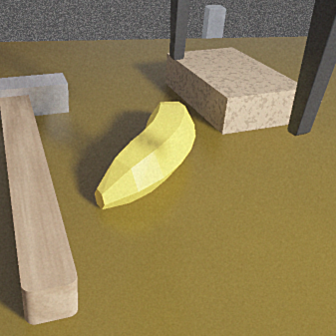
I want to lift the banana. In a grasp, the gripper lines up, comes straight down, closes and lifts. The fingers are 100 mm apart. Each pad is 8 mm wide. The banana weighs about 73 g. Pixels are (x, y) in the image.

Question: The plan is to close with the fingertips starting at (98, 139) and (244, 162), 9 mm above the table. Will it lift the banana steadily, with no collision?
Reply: Yes.
